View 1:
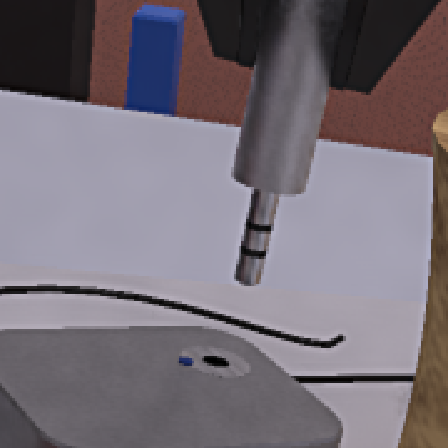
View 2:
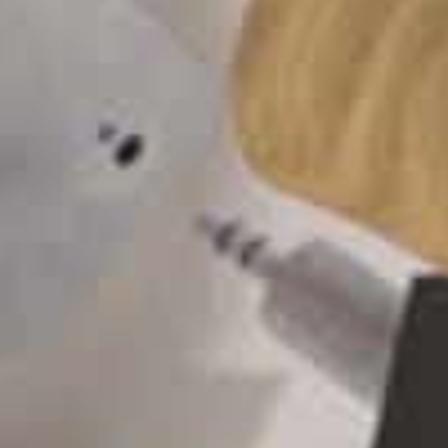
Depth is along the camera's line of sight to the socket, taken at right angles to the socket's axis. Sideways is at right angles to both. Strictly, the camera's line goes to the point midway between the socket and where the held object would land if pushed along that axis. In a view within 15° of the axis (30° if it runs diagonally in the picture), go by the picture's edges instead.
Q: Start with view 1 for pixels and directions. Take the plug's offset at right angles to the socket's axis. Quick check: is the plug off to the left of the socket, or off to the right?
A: It's off to the right.

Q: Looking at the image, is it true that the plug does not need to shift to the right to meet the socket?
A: Yes
